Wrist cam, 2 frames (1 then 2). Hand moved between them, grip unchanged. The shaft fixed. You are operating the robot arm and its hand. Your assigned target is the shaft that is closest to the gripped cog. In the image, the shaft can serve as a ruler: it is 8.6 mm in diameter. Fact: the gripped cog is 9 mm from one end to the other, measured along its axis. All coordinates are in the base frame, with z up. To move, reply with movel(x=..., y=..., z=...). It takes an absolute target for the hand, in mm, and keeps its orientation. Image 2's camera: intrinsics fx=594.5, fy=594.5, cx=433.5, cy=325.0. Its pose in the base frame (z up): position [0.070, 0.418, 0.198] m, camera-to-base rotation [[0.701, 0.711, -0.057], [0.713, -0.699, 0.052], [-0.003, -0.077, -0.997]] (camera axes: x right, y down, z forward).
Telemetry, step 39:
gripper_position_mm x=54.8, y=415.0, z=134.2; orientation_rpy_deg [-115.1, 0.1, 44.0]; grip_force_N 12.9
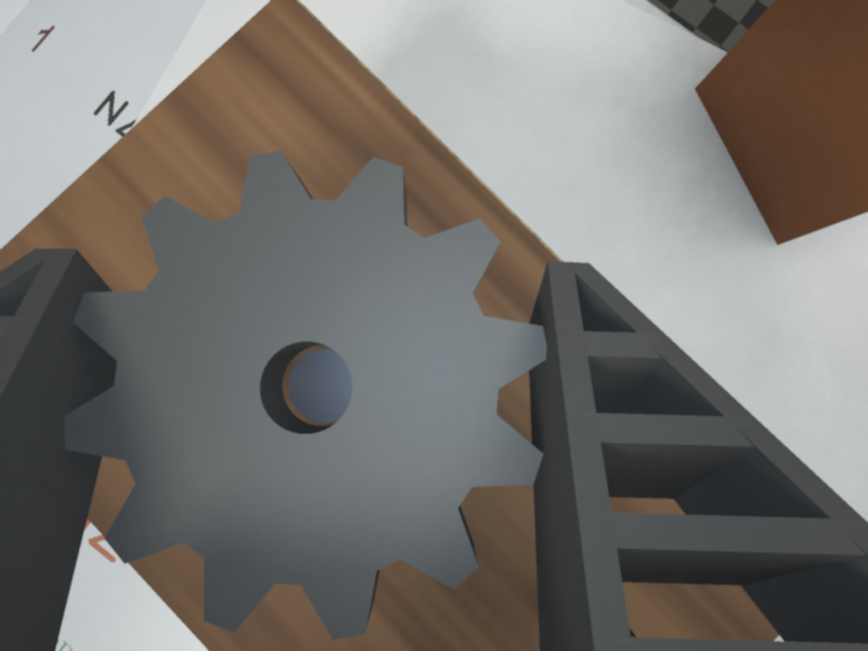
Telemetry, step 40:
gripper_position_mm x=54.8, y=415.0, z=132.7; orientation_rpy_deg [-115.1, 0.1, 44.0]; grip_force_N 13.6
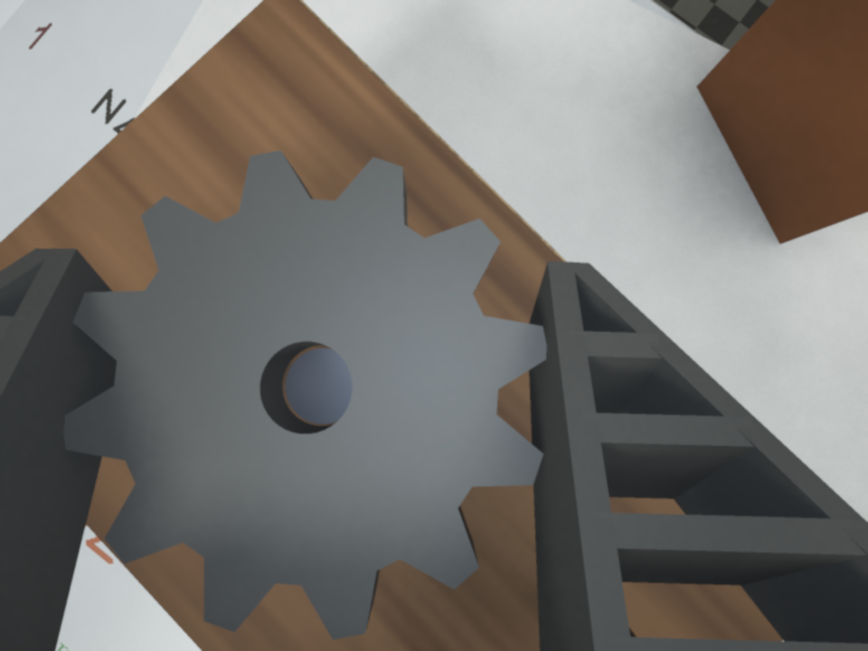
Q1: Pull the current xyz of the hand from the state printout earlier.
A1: x=54.8, y=415.0, z=132.7
